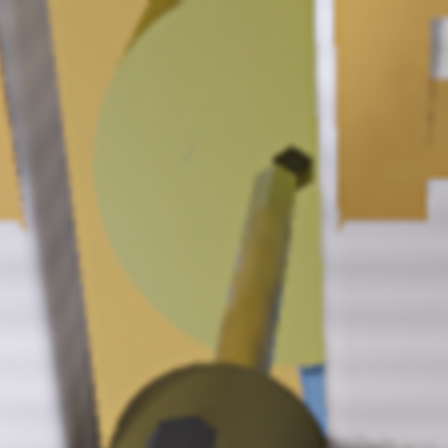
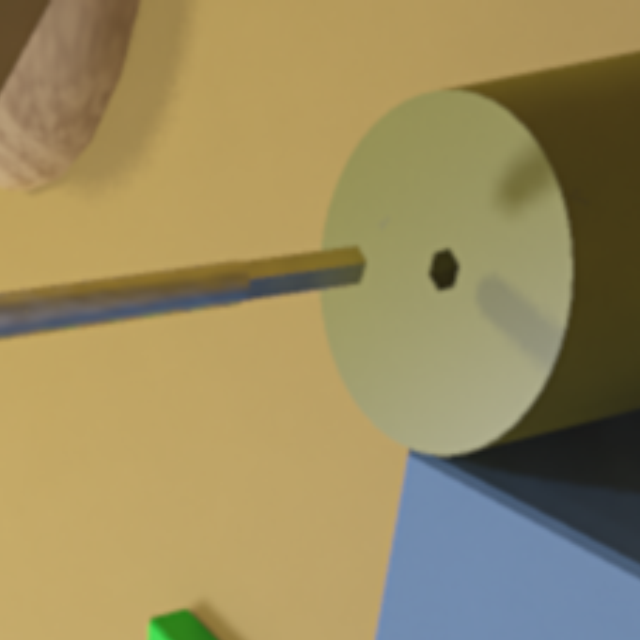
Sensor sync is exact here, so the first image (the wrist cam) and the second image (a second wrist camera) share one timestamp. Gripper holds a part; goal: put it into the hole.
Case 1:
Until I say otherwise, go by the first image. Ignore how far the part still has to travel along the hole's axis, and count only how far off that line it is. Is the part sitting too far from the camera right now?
No
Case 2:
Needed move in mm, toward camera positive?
-1.5 mm
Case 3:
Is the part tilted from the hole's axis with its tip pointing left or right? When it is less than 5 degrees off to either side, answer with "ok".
ok
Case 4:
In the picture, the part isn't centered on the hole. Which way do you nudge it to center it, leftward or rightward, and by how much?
Rightward, 0.9 mm
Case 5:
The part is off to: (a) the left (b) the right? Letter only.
a
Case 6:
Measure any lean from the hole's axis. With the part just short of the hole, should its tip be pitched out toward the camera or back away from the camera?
Out toward the camera
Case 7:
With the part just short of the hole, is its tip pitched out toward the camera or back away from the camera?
Back away from the camera
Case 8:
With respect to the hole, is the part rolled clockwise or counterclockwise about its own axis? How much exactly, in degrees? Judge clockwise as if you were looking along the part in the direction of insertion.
2 degrees clockwise
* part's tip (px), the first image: (275, 186)
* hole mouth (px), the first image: (293, 169)
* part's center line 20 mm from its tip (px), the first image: (256, 287)
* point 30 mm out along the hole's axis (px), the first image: (251, 364)
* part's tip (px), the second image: (353, 266)
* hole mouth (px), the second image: (443, 270)
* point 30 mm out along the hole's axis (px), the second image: (73, 352)
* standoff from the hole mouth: 7.7 mm
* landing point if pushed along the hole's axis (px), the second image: (445, 245)
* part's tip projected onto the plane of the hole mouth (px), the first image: (285, 144)
